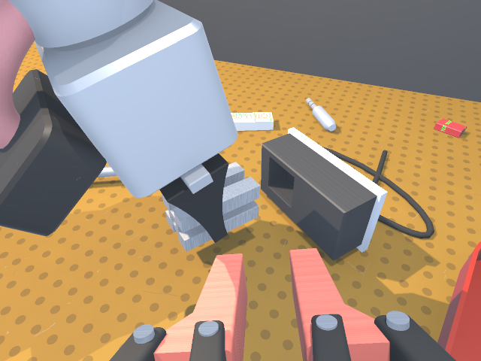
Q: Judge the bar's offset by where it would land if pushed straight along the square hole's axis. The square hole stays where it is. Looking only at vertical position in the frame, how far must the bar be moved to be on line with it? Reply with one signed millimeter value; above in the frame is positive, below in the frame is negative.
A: -4.8 mm

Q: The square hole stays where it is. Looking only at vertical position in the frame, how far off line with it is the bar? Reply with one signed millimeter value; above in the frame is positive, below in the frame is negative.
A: +4.8 mm

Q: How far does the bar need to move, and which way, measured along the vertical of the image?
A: 4.8 mm toward the bottom

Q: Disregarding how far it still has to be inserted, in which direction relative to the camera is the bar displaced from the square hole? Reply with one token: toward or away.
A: toward
